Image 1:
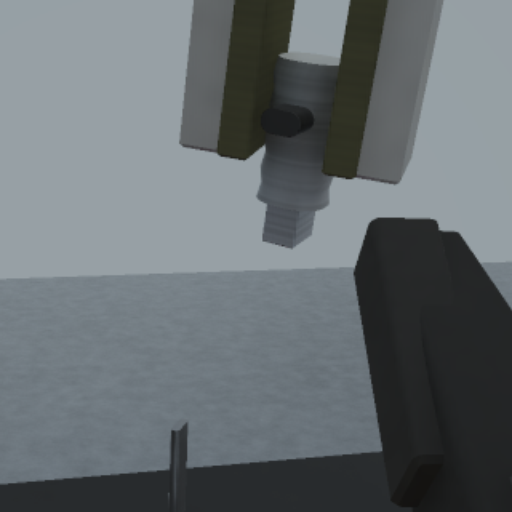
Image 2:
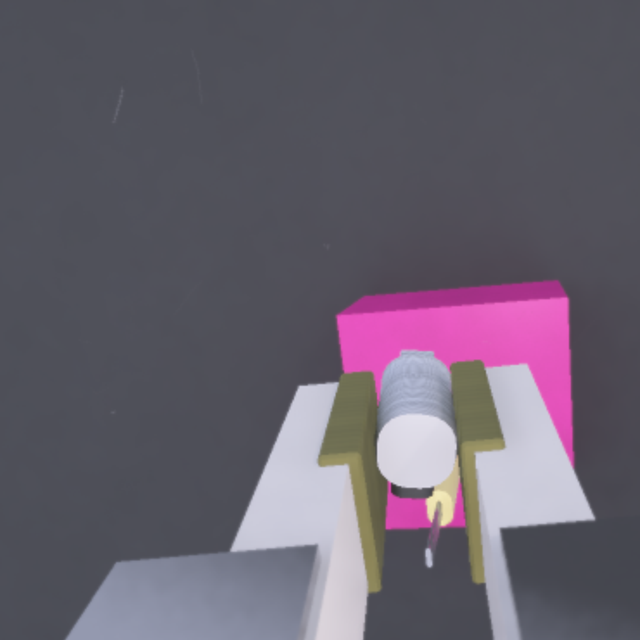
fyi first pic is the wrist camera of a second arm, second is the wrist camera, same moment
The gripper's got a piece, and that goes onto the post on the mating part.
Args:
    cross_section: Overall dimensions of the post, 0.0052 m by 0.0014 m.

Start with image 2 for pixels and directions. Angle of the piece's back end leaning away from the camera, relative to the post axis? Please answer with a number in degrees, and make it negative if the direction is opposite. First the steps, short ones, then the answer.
Leading end at (416, 374)
30 mm back along its center line: (416, 438)
If it were straight, that would be at (392, 420)
The difference has a component of 12.2 px farther from the camera
At about 5.8 px/mm, that's 12.2 / 5.8 = 2.1 mm
Its back end leans asin(2.1 / 30) = 4° that way, so its leading end points closer to the camera
Answer: 4
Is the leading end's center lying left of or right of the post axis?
Left
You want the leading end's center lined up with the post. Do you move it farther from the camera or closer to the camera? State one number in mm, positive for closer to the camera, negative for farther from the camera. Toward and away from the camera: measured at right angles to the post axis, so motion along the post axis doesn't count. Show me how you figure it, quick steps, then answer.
Image 2: leading end at (416, 374), post at (428, 557)
Image 1: leading end at (286, 238), post at (179, 424)
Let g be the gap along the axis, d the offset away from image 2's camera, and s the offset to the right in image 2
s ≈ -14.6 mm
In image 2 it looks -34.8 mm out along the axis: 0.49 g + 0.87 d + 0.07 s = -34.8
In image 1 it looks 37.0 mm out along the axis: 0.93 g - 0.3 d - 0.24 s = 37.0
Solving: g = 19.9 mm, d = -50.0 mm
Answer: -50.0
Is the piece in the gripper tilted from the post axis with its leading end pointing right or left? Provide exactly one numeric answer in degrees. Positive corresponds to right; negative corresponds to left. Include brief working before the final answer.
Leading end at (416, 374)
30 mm back along its center line: (416, 438)
If it were straight, that would be at (392, 420)
The difference has a component of 27.7 px right
At about 6.17 px/mm, that's 27.7 / 6.17 = 4.5 mm
Its back end leans asin(4.5 / 30) = 9° that way, so its leading end points left
Answer: -9
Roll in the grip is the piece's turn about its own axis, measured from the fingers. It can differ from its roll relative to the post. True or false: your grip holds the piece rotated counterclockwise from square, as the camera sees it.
False
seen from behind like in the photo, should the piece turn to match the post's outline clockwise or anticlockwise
anticlockwise
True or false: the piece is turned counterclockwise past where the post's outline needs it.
False
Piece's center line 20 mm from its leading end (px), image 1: (302, 138)
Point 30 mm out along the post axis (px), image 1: (185, 230)
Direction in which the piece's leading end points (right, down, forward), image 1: [-0.09, 0.91, 0.40]
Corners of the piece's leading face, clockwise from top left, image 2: (400, 349), (434, 351), (430, 399), (398, 397)
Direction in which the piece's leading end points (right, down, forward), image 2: [0.00, -0.40, 0.92]
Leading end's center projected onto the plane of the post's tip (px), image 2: (427, 353)
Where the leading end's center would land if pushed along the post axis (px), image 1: (281, 336)
